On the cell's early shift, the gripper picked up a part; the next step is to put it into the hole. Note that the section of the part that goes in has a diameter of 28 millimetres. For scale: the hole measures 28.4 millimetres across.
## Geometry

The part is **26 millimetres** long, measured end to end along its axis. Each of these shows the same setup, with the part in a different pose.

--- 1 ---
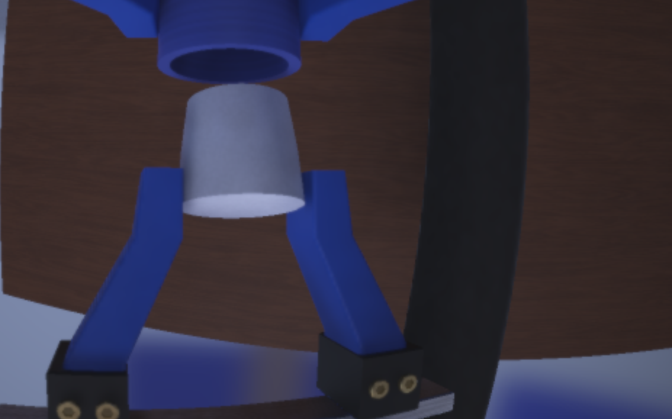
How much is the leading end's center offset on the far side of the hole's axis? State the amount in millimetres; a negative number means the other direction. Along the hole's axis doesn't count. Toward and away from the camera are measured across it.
7.2
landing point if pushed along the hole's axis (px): [237, 74]
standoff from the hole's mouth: 7.7 mm

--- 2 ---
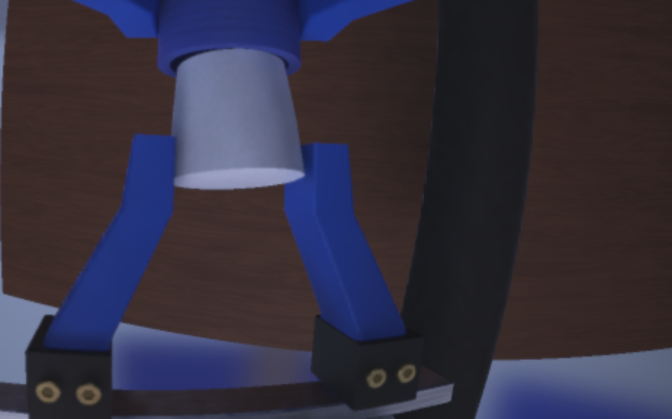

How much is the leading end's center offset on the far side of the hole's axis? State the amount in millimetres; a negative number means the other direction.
-2.1
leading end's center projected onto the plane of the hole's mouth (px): [230, 64]
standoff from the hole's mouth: 1.4 mm

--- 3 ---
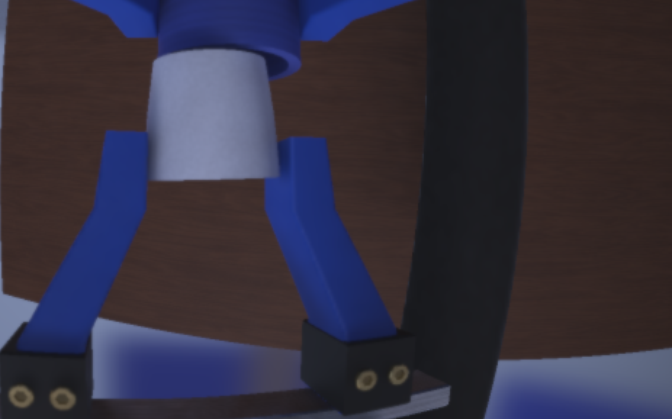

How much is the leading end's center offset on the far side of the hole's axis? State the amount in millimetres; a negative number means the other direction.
-6.9
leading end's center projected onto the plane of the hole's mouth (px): [209, 58]
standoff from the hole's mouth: 1.1 mm

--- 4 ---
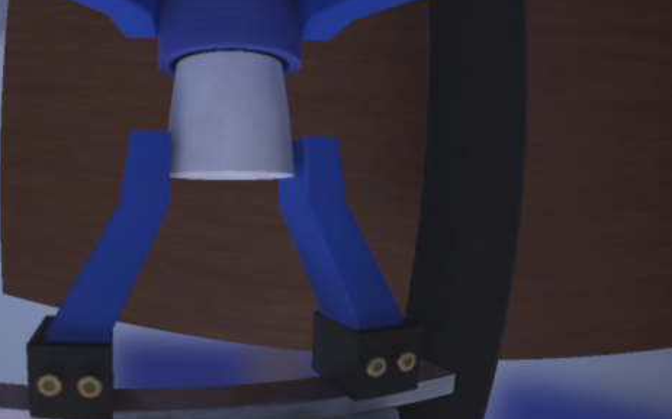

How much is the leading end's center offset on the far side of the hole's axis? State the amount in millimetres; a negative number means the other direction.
0.0
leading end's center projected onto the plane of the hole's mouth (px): [229, 66]
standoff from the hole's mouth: 0.2 mm

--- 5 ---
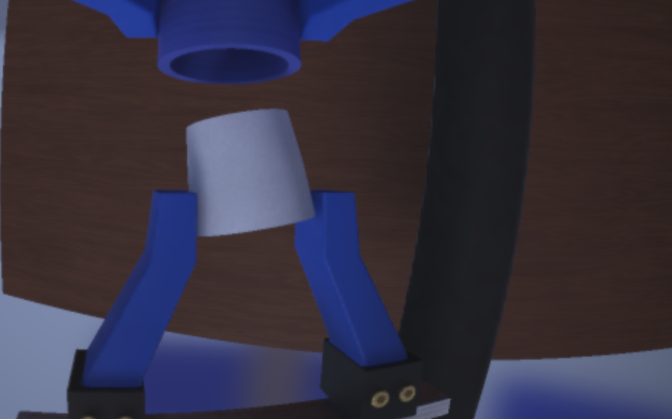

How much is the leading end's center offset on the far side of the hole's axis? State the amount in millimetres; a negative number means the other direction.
5.6
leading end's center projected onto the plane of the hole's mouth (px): [236, 73]
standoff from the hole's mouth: 12.1 mm

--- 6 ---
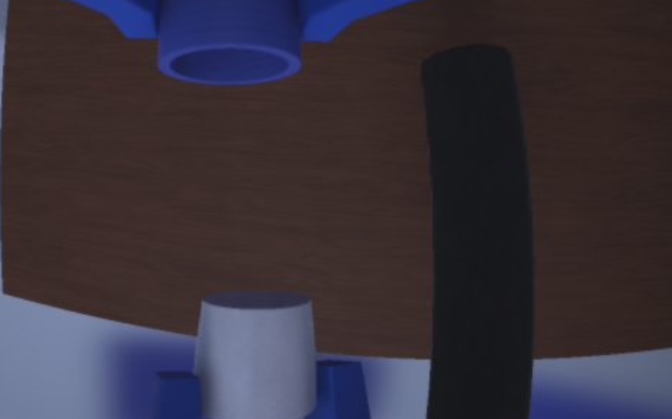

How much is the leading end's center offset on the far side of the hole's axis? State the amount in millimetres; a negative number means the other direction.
1.6
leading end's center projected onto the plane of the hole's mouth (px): [256, 68]
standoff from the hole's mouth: 54.5 mm
